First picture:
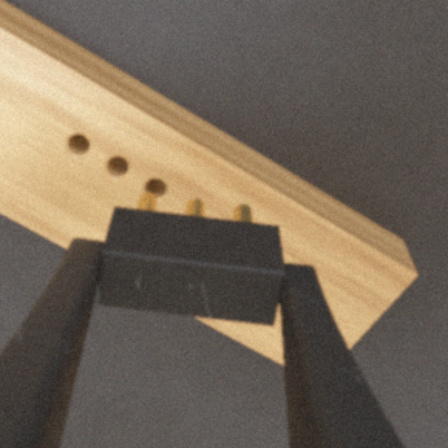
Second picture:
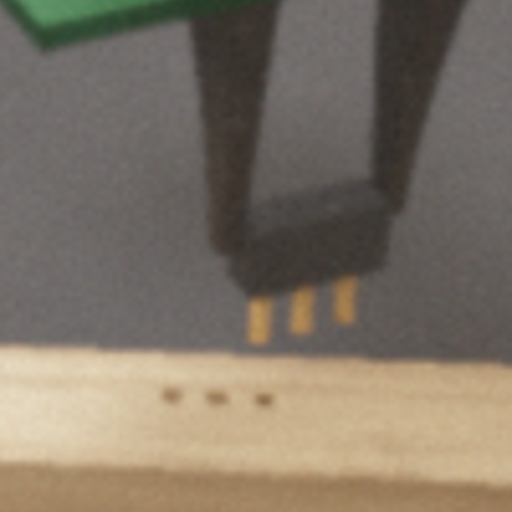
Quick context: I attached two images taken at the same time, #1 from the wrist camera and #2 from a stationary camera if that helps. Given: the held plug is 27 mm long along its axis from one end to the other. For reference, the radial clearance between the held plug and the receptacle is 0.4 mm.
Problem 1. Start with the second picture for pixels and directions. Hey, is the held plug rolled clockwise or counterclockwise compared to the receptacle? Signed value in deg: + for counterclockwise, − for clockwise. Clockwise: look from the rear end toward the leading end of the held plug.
25
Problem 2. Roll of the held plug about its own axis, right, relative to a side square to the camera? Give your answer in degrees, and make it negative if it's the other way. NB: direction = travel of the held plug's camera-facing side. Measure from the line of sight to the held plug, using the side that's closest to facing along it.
31
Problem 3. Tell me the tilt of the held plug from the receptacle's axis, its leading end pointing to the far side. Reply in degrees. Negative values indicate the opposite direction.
0
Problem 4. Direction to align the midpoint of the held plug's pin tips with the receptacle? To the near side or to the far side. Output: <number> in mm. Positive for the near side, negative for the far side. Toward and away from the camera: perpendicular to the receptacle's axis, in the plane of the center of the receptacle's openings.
7
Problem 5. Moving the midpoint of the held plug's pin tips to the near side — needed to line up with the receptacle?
yes
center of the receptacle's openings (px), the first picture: [117, 167]
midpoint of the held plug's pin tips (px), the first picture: [195, 206]
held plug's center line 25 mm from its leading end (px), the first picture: [189, 283]
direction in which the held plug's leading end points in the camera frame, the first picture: [0.08, -0.52, 0.85]
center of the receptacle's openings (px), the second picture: [218, 396]
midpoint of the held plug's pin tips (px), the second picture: [300, 328]
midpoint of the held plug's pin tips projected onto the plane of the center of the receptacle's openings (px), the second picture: [295, 379]
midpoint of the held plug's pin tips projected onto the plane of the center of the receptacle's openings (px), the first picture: [197, 179]
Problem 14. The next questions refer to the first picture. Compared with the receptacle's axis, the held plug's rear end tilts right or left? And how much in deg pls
0°
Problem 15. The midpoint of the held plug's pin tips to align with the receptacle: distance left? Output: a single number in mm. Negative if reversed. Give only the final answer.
15
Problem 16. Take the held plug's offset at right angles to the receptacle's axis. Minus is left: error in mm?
15 mm
